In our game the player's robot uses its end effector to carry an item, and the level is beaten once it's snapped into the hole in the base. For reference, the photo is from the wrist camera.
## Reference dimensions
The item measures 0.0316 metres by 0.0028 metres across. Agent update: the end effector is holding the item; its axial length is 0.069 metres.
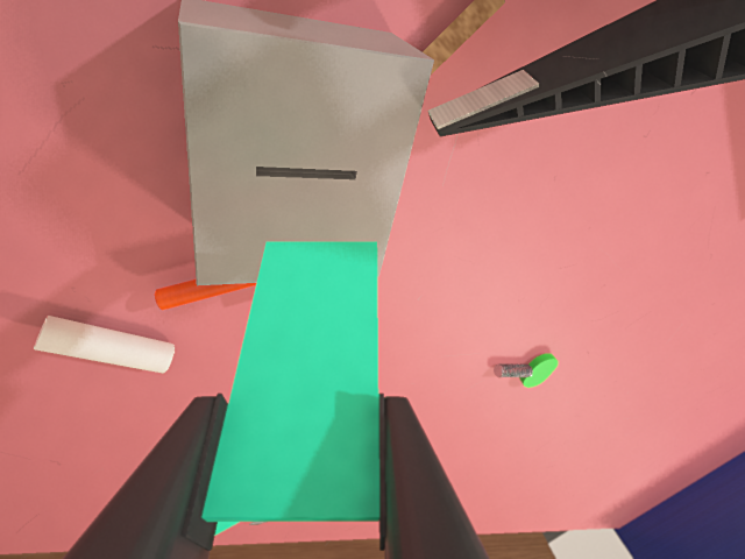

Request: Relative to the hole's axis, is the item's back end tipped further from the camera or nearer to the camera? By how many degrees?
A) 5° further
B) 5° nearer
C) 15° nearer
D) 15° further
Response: A

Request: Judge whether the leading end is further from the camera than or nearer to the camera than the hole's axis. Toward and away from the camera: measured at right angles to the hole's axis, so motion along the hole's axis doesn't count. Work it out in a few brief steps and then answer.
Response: Leading end at (322, 244), hole at (308, 173)
Gap along the axis ≈ 25.3 mm
Pushed straight in, it lands at (305, 200)
Its miss has a component of 24.5 px further from the camera
Scale that way ≈ 2.75 px/mm
Offset = 24.5 / 2.75 = 8.9 mm
Answer: further

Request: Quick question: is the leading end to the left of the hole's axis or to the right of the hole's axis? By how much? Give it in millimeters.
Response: 3.9 mm left

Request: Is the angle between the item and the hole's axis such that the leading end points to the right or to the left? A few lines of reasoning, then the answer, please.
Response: Leading end at (322, 244)
50 mm back along its center line: (303, 415)
If it were straight, that would be at (375, 387)
The difference has a component of 79.8 px to the left
At about 4.92 px/mm, that's 79.8 / 4.92 = 16.2 mm
Its back end leans asin(16.2 / 50) = 19° that way, so its leading end points to the right
Answer: right

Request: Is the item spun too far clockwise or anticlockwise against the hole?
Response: anticlockwise
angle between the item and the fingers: 0°
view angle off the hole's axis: 28°
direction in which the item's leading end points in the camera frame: [0.00, -0.75, 0.66]
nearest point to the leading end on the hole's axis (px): (325, 215)
